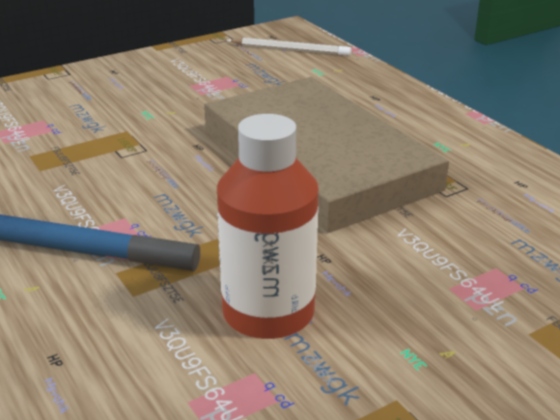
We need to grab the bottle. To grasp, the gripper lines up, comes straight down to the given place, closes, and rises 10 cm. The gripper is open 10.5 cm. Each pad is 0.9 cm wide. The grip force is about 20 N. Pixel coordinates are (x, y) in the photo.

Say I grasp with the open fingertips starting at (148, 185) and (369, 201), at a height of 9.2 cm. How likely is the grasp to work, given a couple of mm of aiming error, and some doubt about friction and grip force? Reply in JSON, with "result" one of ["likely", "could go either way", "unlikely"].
{"result": "unlikely"}
